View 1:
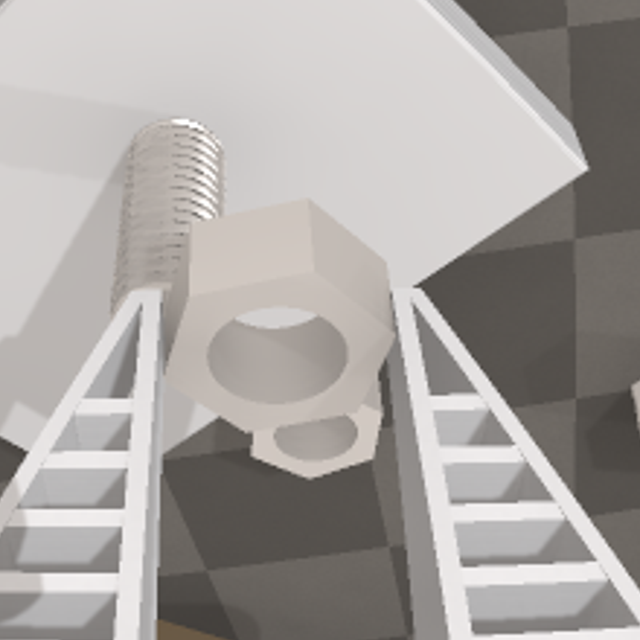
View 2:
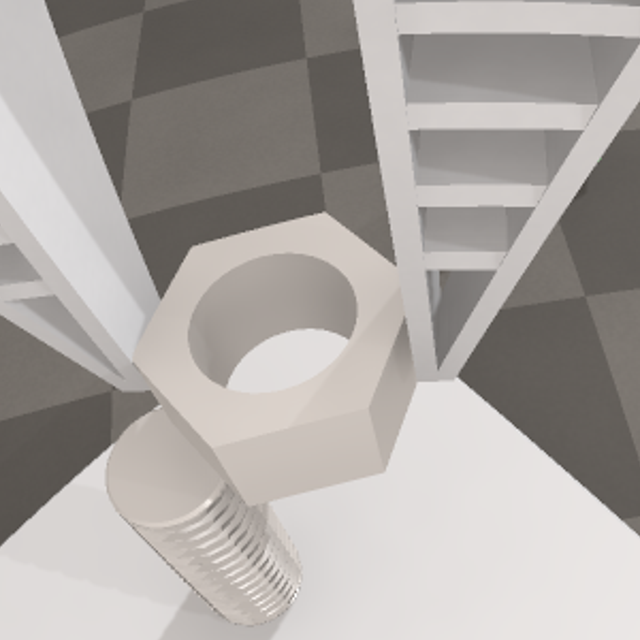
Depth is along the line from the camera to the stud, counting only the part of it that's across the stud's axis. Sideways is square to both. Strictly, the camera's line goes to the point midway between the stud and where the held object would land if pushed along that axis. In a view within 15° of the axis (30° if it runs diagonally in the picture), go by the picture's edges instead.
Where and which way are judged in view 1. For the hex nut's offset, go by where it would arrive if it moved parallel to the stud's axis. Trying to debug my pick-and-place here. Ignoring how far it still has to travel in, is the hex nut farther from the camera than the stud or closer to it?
Closer
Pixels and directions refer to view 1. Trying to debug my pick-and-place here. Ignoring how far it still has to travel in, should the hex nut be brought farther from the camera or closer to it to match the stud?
Farther
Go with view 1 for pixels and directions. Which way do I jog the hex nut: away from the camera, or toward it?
away
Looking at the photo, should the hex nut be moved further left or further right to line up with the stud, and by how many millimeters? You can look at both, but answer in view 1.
Further left, 10.7 mm
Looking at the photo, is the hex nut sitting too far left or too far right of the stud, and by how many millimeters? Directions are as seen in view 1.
Too far right, 10.7 mm
